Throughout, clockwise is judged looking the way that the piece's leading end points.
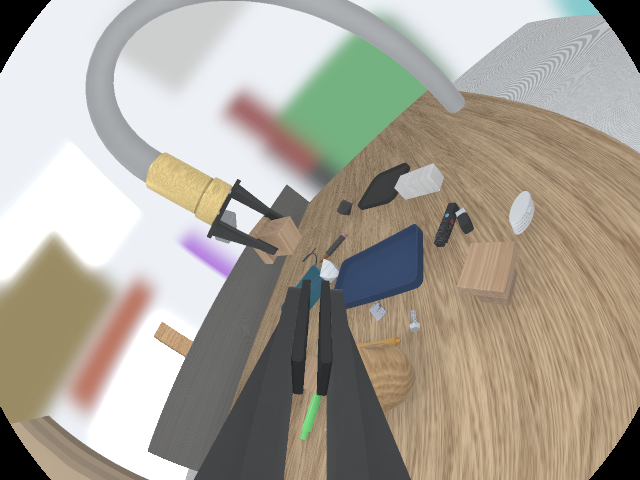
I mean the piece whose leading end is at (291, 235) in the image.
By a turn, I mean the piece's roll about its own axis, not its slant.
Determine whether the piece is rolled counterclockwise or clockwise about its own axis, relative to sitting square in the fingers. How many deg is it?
counterclockwise, 16°
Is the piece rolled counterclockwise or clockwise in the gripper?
counterclockwise
